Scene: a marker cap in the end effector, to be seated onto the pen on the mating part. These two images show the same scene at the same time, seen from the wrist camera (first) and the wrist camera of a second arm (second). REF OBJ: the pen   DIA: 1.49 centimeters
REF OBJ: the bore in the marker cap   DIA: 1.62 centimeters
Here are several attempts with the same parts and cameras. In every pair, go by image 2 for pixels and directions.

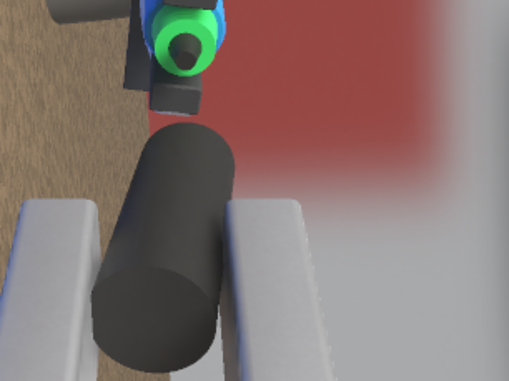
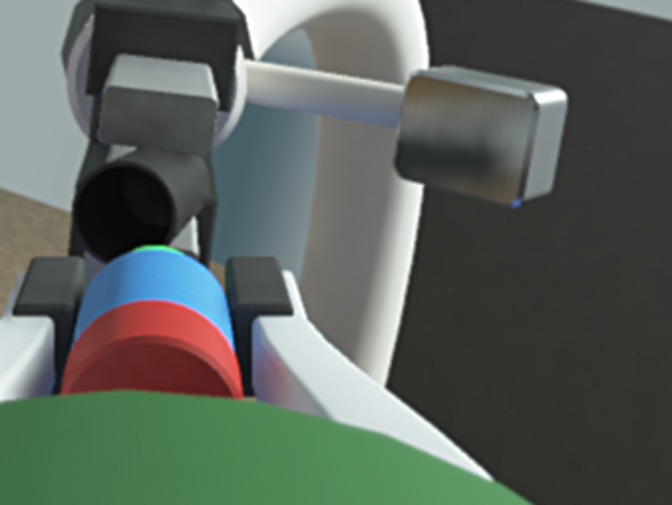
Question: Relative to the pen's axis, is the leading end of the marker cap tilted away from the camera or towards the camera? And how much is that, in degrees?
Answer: towards, 7 degrees

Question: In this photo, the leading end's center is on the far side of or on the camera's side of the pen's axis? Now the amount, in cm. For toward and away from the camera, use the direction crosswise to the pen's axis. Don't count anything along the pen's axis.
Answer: 0.00 cm

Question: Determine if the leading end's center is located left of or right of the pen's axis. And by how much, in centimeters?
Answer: left, 0.56 cm

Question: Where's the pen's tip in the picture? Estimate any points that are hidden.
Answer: [155, 279]

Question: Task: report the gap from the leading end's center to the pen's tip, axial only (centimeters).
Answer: 3.11 cm

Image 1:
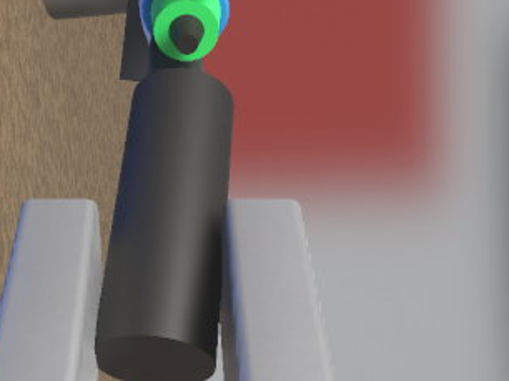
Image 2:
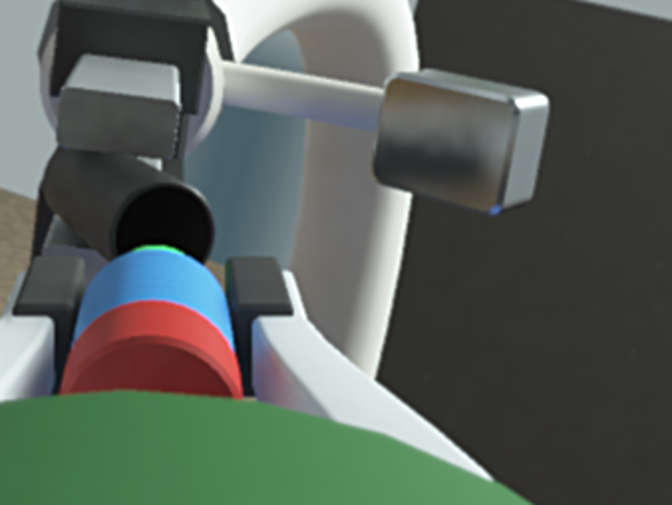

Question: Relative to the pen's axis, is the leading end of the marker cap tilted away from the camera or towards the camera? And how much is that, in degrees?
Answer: towards, 4 degrees

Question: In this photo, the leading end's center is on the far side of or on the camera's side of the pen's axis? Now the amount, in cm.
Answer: far side, 0.13 cm

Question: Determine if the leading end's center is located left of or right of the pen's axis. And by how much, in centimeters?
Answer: right, 0.10 cm

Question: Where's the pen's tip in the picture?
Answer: [155, 279]

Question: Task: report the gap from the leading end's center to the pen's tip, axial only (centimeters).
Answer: 2.49 cm

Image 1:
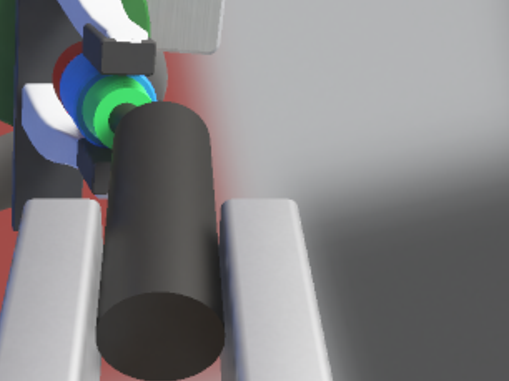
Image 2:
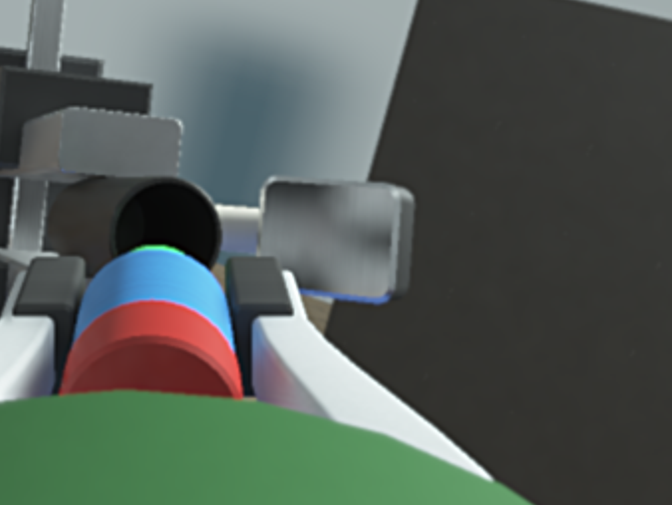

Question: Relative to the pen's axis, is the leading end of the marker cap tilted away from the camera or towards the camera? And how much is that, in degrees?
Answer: towards, 15 degrees

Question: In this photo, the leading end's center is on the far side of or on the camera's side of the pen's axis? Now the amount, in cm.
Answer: camera's side, 0.19 cm

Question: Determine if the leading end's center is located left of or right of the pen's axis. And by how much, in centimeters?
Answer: right, 0.15 cm

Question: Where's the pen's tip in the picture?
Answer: [155, 279]

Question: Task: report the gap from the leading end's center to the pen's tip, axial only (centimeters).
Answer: 1.46 cm
